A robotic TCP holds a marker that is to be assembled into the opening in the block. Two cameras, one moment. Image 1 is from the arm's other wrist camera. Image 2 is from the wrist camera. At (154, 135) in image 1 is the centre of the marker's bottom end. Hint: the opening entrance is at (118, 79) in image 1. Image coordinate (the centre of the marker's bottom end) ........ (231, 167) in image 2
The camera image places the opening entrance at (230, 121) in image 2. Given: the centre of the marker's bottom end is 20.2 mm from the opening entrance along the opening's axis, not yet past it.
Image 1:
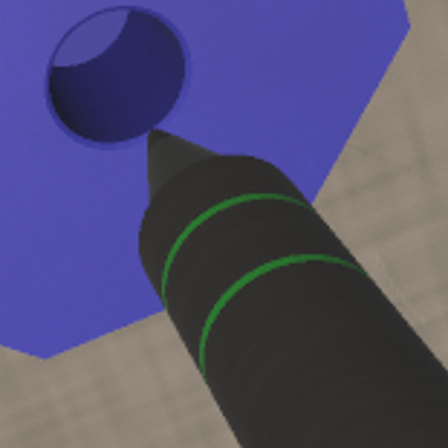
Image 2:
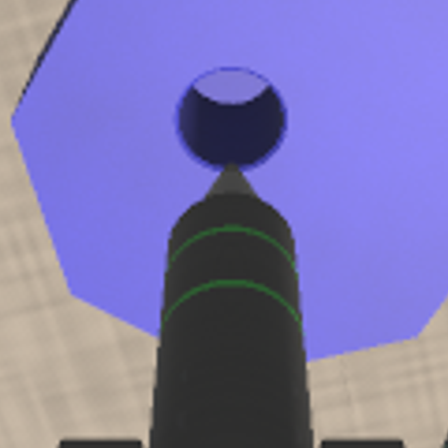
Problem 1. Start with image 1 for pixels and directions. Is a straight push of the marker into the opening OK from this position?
Yes. It's lined up and straight, so push it straight in.
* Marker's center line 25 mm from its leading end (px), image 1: (211, 219)
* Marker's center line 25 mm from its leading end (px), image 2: (231, 240)
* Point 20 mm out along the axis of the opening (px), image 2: (231, 167)
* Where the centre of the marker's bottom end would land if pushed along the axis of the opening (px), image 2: (231, 120)
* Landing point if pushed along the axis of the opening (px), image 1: (117, 79)
